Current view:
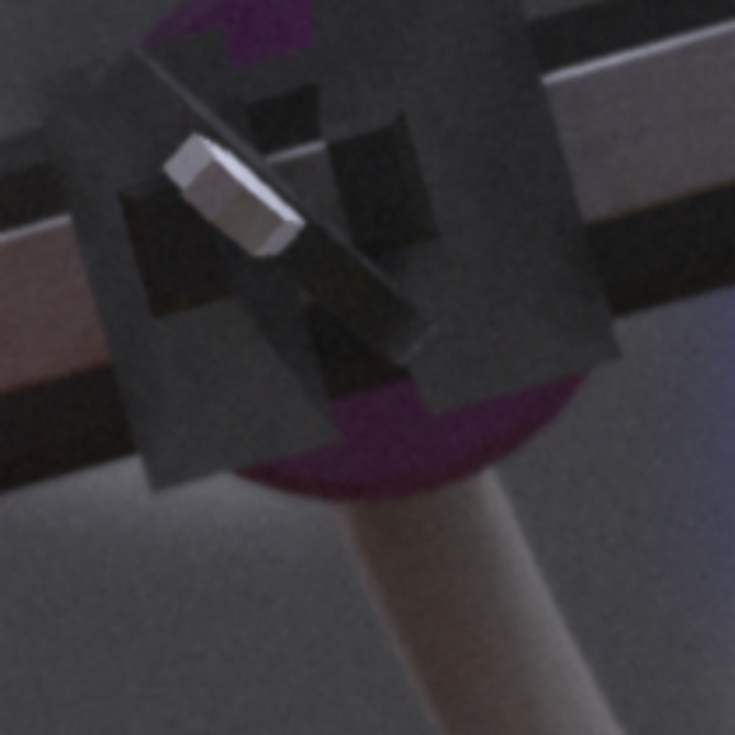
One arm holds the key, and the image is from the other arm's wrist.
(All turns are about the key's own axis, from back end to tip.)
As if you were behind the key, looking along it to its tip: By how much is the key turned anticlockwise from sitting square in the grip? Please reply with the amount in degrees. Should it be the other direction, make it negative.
-31
